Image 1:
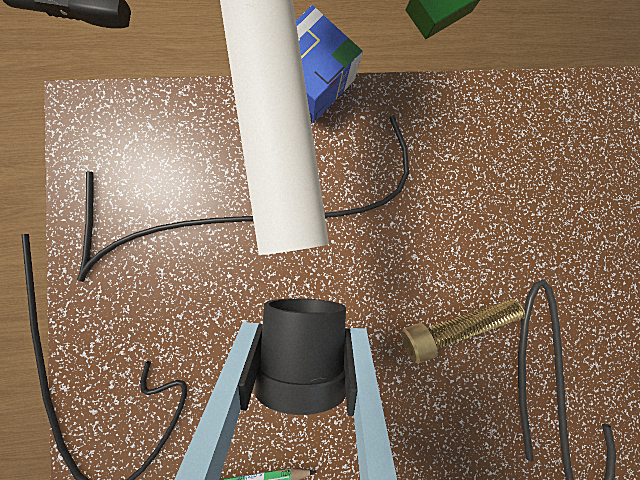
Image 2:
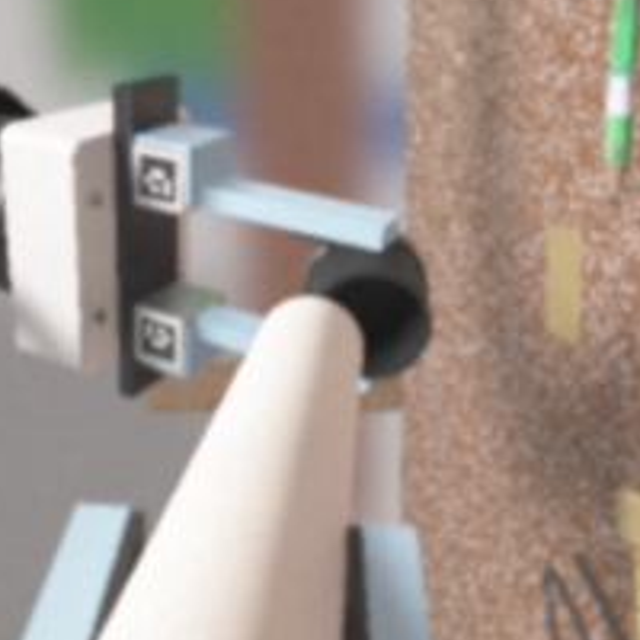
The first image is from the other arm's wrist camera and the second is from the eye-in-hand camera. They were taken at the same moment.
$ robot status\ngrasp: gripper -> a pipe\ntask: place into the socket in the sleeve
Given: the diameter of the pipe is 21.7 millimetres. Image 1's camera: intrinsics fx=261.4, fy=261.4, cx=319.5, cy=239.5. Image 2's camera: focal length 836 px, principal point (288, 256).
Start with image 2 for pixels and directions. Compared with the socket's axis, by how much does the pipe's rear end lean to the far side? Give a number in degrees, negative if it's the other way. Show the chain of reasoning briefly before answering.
Tip at (310, 347)
50 mm back along its center line: (284, 440)
If it were straight, that would be at (307, 499)
The difference has a component of 55.2 px to the near side
At about 5.37 px/mm, that's 55.2 / 5.37 = 10.3 mm
Its rear end leans asin(10.3 / 50) = 12° that way, so its tip points to the far side
Answer: -12
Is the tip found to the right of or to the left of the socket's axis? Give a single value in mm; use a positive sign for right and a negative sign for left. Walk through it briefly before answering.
Tip at (310, 347), socket at (370, 326)
Gap along the axis ≈ 19.3 mm
Pushed straight in, it lands at (311, 308)
Its miss has a component of 58.3 px left
Scale that way ≈ 4.28 px/mm
Offset = 58.3 / 4.28 = 13.6 mm
Answer: -13.6
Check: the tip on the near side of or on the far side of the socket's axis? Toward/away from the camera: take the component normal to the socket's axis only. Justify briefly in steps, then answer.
Image 2: tip at (310, 347), socket at (370, 326)
Image 1: tip at (294, 249), socket at (305, 304)
Let g be the gap along the axis, d the offset away from image 2's camera, and s the offset to the right in image 2
s ≈ -13.6 mm
In image 2 it looks 3.0 mm out along the axis: 0.45 g + 0.89 d + 0.07 s = 3.0
In image 1 it looks 16.5 mm out along the axis: 0.98 g + 0.01 d + 0.17 s = 16.5
Solving: g = 19.2 mm, d = -5.3 mm
Answer: Near side
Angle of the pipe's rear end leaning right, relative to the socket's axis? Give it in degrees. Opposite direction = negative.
-3
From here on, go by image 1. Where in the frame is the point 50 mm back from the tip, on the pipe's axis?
(270, 87)
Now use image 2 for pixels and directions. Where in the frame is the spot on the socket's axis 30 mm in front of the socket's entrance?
(379, 393)
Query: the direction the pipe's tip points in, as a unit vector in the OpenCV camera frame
[0.11, -0.18, 0.98]
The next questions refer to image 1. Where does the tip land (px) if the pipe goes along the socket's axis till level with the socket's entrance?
(290, 312)
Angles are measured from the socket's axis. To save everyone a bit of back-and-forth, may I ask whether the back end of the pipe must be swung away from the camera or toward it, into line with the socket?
Away
